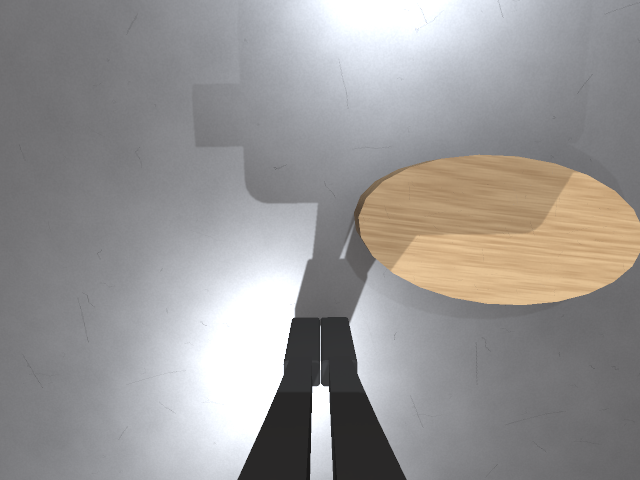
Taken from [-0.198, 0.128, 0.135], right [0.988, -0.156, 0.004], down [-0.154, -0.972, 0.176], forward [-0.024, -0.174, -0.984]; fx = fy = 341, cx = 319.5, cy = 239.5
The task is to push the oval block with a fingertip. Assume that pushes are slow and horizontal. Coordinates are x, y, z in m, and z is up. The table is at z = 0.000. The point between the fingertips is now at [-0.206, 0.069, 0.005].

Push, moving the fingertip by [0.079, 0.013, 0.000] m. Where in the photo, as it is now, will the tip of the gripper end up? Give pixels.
[511, 266]

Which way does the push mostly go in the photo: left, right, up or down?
right

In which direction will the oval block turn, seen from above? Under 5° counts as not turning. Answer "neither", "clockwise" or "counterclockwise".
counterclockwise
